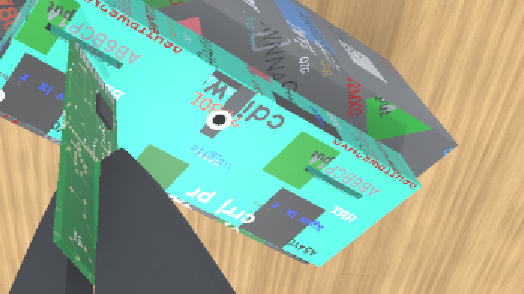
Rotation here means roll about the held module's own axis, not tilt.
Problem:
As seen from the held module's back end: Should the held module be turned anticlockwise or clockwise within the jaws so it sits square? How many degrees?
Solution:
12° anticlockwise
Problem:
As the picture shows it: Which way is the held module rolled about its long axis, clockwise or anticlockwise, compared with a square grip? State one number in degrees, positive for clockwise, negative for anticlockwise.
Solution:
12
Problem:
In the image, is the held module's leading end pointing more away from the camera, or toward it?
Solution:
away
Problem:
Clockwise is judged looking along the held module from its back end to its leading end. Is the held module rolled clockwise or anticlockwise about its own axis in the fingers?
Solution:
clockwise
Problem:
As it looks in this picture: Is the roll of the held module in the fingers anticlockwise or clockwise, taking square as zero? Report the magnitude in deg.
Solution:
12° clockwise
